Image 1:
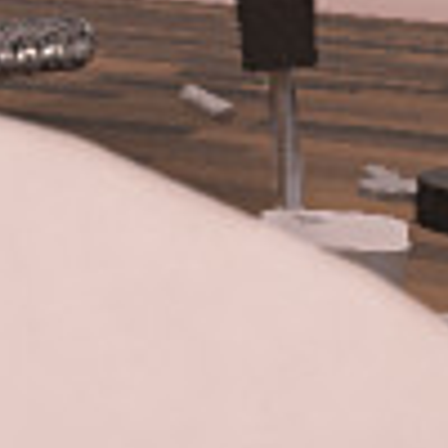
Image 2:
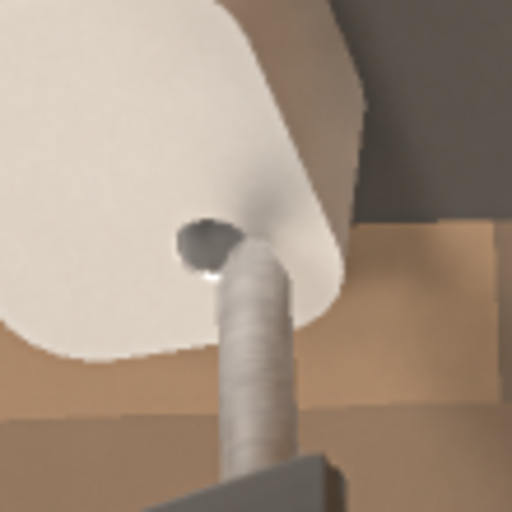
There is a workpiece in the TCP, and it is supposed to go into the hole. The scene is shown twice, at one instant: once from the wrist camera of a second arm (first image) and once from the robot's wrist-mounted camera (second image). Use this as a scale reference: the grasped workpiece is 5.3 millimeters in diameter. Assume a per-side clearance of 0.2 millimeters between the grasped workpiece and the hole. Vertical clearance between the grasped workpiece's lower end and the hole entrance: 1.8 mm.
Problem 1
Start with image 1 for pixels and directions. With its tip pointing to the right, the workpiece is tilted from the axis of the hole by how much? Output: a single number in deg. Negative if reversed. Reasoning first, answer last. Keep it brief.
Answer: Tip at (292, 208)
20 mm back along its center line: (283, 107)
If it were straight, that would be at (299, 107)
The difference has a component of 15.9 px to the left
At about 5.17 px/mm, that's 15.9 / 5.17 = 3.1 mm
Its back end leans asin(3.1 / 20) = 9° that way, so its tip points to the right
Answer: +9
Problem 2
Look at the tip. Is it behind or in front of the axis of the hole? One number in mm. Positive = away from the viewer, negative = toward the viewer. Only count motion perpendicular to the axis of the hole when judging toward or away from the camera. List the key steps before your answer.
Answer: Image 1: tip at (292, 208), hole at (309, 218)
Image 2: tip at (252, 255), hole at (212, 250)
Let g be the gap along the axis, d the offset away from image 1's camera, and s the offset to the right in image 1
s ≈ -3.5 mm
In image 1 it looks 1.7 mm out along the axis: 0.98 g + 0.19 d = 1.7
In image 2 it looks -0.2 mm out along the axis: 0.7 g + 0.62 d + 0.35 s = -0.2
Solving: g = 1.8 mm, d = -0.4 mm
Answer: -0.4
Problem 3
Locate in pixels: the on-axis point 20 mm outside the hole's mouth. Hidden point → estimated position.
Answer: (316, 117)
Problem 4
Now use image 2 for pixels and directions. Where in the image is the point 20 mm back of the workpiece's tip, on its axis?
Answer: (259, 450)
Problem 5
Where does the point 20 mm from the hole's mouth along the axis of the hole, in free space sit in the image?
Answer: (174, 450)
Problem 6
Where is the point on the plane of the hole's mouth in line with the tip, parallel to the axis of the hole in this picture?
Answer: (255, 238)
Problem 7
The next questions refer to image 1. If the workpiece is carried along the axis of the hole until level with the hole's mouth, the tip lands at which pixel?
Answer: (291, 217)
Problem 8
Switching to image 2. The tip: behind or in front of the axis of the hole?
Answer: in front
